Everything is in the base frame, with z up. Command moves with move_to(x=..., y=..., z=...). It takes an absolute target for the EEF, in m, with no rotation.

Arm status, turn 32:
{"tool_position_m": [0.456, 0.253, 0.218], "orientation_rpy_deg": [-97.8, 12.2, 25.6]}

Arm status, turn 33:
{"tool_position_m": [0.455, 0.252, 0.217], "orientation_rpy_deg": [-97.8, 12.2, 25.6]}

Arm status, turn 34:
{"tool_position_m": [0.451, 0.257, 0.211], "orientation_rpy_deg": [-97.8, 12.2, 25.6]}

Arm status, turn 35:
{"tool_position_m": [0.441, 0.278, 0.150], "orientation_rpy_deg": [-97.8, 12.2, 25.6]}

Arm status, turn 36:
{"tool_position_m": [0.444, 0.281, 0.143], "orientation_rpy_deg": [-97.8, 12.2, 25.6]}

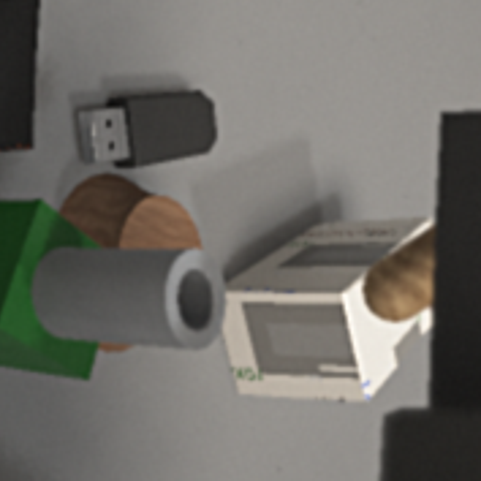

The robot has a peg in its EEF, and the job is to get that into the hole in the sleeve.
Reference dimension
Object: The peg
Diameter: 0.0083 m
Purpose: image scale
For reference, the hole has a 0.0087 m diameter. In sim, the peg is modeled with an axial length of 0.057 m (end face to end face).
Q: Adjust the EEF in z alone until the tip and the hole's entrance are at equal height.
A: move_to(x=0.444, y=0.281, z=0.116)

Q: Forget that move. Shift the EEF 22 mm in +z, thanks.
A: move_to(x=0.444, y=0.281, z=0.165)

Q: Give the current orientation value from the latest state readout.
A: [-97.8, 12.2, 25.6]
